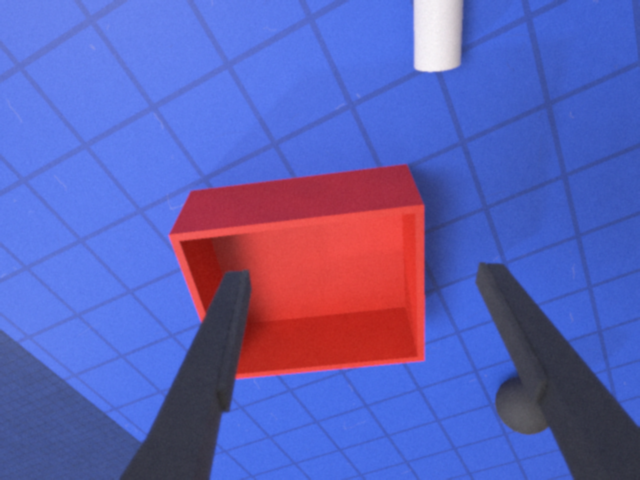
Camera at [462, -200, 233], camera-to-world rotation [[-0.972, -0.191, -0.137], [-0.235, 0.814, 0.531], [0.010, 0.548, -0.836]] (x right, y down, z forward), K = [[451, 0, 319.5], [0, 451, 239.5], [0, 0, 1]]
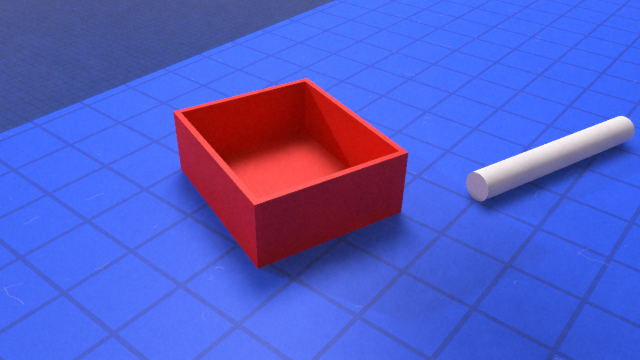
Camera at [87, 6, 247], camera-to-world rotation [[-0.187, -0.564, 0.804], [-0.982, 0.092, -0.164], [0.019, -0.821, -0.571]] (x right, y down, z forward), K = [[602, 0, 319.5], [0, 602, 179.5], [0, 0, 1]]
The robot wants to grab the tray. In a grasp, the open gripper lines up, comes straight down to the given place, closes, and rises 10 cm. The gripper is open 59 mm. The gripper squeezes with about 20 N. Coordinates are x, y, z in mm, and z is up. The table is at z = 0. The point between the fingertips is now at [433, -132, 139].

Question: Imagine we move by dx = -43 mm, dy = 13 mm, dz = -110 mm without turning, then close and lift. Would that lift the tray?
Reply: No

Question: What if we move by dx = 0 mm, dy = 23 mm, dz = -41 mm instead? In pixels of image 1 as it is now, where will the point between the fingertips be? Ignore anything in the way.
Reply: [335, 256]

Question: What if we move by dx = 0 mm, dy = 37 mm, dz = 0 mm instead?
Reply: [328, 369]

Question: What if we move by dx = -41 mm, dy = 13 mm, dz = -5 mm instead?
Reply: [481, 323]
